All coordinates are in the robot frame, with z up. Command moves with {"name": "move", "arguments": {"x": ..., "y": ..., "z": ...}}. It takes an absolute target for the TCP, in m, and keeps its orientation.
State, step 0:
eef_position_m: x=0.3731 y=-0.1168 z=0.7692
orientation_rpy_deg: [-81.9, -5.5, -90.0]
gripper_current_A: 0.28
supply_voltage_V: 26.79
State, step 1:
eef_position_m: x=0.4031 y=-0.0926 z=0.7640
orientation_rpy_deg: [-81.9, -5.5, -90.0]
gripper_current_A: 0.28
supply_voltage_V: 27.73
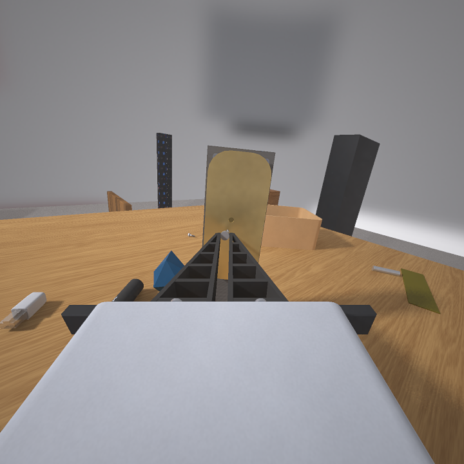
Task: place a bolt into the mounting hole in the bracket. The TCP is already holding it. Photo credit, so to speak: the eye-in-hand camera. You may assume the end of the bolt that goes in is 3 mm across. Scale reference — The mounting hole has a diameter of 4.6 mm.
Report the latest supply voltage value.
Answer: 27.73 V
